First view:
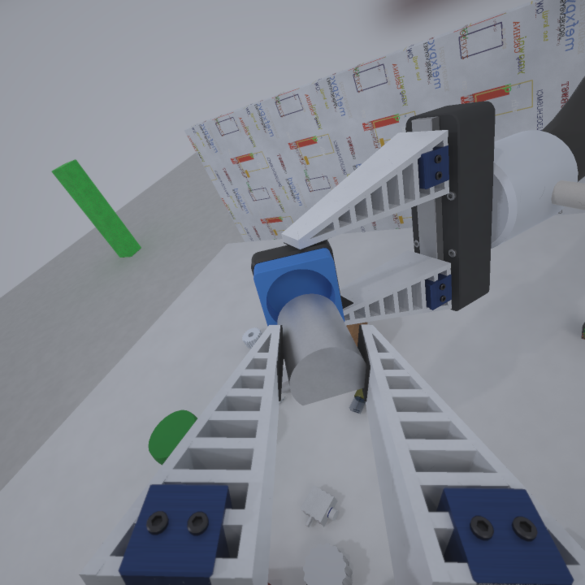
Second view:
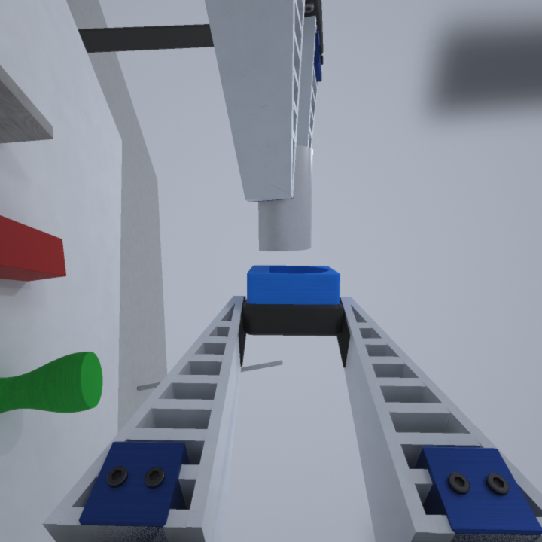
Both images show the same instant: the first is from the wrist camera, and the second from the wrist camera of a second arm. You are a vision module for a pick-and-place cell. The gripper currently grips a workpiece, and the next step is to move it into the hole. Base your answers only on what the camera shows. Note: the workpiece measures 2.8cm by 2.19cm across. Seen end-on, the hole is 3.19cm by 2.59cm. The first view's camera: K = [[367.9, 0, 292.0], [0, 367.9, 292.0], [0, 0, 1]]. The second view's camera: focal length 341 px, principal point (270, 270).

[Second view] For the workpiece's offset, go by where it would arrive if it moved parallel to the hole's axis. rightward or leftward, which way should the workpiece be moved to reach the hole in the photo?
rightward

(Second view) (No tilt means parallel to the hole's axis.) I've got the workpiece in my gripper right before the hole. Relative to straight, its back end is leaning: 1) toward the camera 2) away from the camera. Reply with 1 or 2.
1

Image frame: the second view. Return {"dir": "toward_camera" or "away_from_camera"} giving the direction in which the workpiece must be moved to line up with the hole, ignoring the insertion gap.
{"dir": "away_from_camera"}
